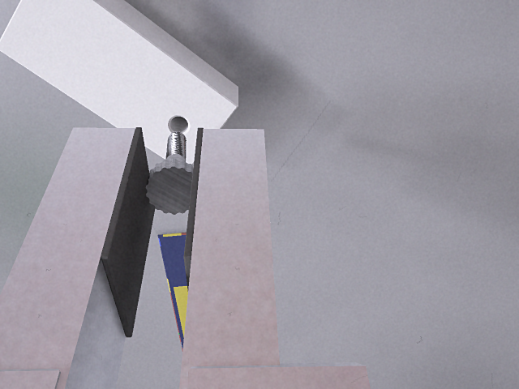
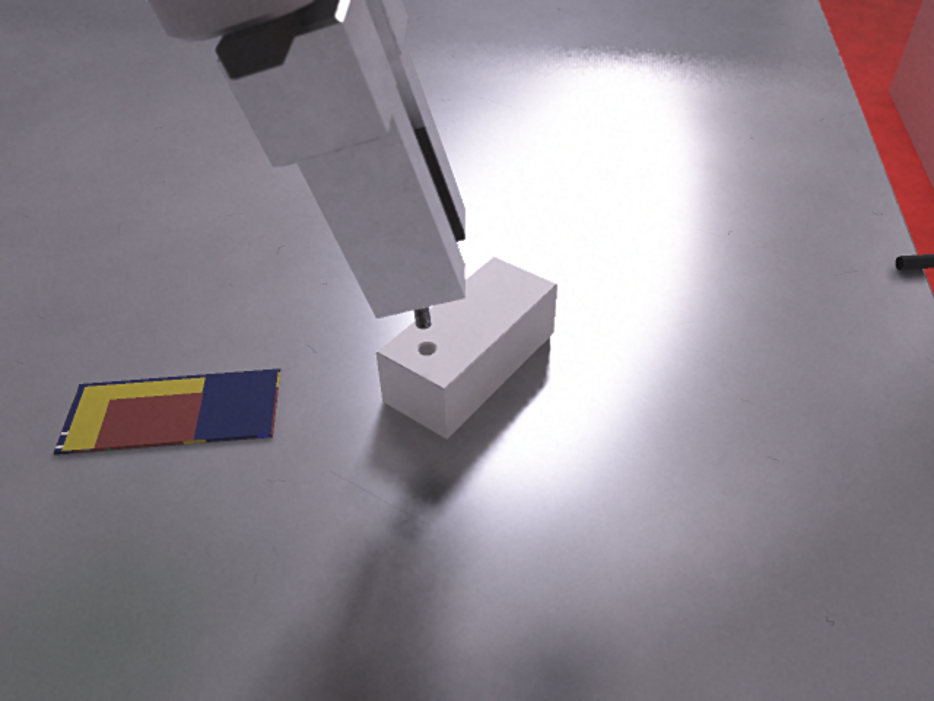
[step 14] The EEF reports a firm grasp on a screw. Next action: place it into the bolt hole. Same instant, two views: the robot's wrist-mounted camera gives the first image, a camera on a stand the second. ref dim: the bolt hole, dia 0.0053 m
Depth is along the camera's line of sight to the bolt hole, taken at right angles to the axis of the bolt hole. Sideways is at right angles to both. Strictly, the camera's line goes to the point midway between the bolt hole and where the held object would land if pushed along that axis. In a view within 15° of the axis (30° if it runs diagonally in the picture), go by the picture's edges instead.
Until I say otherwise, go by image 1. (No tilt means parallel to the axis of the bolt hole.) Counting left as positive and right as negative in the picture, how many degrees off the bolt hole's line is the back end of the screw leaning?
-5°
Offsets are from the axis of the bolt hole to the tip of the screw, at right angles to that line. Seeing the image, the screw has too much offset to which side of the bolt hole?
The right
